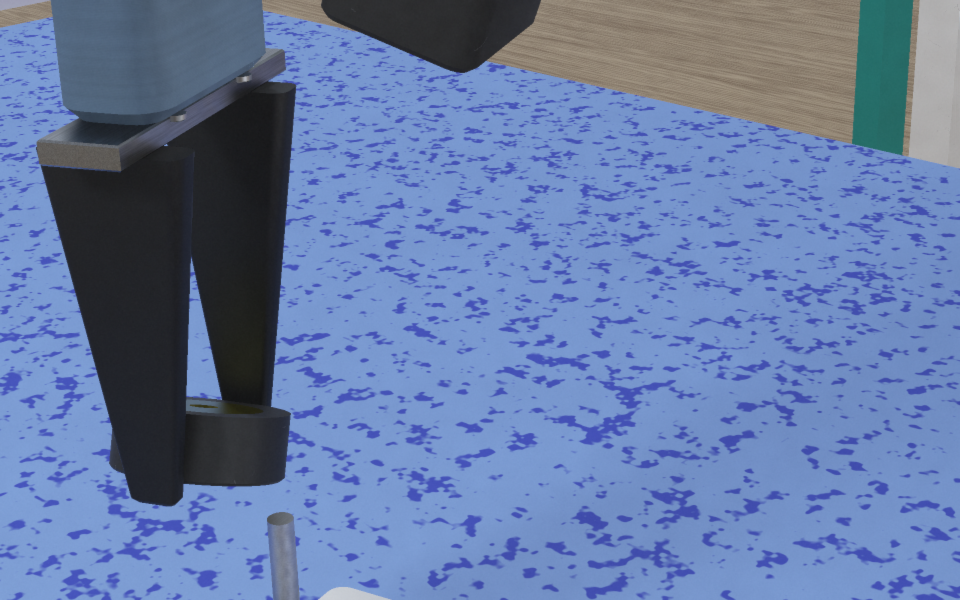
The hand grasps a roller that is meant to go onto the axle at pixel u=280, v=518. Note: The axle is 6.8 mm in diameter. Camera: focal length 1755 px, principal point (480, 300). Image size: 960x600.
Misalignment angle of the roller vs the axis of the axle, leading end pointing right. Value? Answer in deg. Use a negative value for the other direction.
-10.2
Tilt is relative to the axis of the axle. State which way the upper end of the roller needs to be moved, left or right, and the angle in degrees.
Left, 10.2 degrees
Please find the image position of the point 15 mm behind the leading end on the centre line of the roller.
(202, 414)
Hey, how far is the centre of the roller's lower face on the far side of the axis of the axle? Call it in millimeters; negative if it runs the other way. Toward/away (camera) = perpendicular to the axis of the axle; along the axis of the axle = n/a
9.5
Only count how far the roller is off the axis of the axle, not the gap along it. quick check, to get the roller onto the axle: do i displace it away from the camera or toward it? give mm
toward the camera, 9.5 mm
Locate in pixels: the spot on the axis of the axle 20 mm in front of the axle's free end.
(274, 448)
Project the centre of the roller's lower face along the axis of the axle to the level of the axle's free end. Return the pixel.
(200, 508)
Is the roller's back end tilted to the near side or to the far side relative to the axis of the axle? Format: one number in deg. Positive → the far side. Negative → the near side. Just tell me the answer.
19.6
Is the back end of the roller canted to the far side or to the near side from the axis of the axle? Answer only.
far side
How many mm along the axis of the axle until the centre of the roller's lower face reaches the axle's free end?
10.4 mm
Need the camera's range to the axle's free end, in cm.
45.2 cm
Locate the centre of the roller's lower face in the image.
(197, 472)
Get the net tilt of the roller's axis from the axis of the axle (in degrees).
22.0°
